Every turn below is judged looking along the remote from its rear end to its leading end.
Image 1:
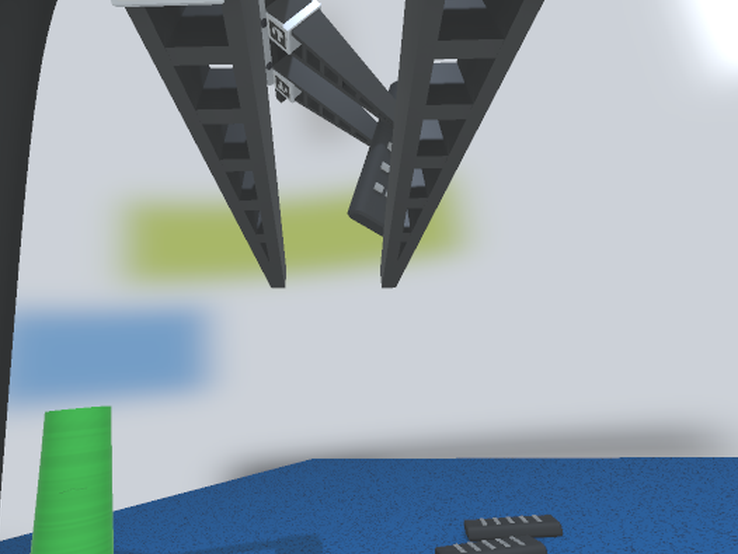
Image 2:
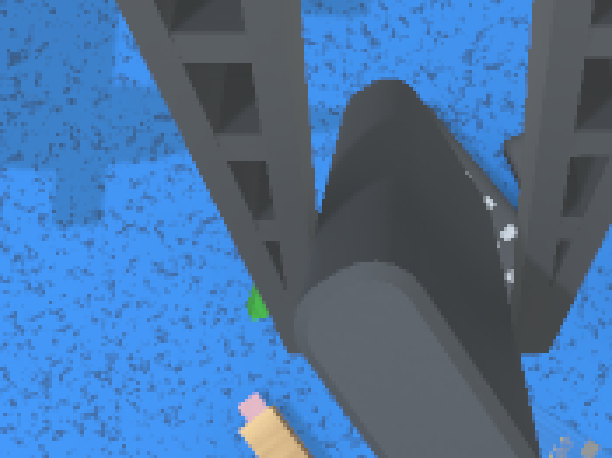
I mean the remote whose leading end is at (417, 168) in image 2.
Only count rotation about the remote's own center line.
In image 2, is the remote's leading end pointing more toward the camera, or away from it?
Away

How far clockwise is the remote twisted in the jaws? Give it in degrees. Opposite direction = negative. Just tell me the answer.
-31.6
